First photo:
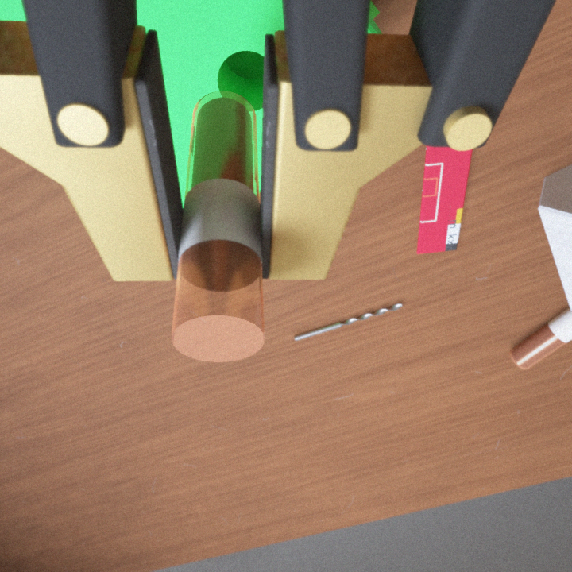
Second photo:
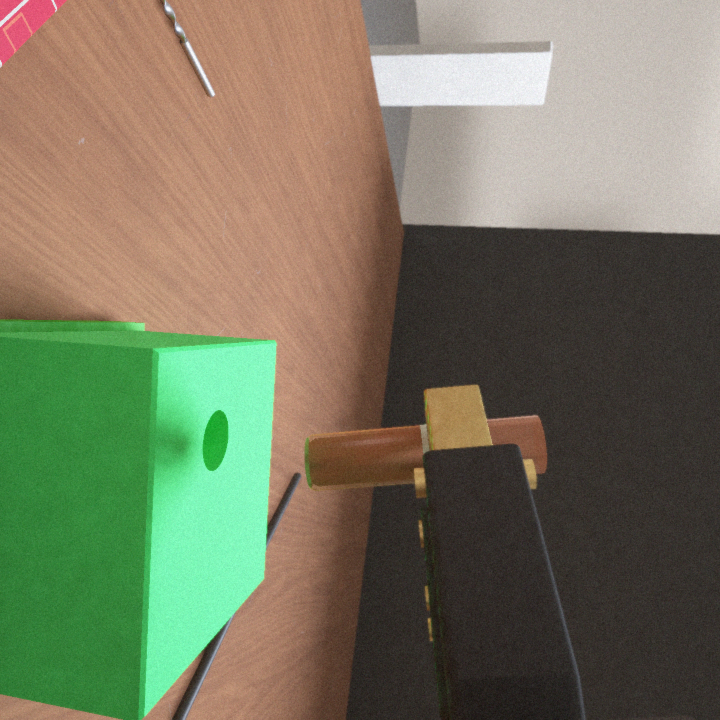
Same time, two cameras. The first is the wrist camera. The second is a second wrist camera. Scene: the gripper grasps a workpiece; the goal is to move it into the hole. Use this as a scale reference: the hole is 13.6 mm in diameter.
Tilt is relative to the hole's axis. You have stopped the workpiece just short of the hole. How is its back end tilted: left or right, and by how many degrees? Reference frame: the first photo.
Right, 4°
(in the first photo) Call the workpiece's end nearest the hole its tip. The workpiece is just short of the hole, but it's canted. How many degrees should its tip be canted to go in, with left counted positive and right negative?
-4°
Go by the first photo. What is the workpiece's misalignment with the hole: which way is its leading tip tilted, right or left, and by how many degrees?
Left, 4 degrees
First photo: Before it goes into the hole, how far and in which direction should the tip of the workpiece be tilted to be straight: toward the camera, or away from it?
11° away from the camera
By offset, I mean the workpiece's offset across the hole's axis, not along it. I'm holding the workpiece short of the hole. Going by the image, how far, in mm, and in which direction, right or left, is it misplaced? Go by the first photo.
4 mm, left
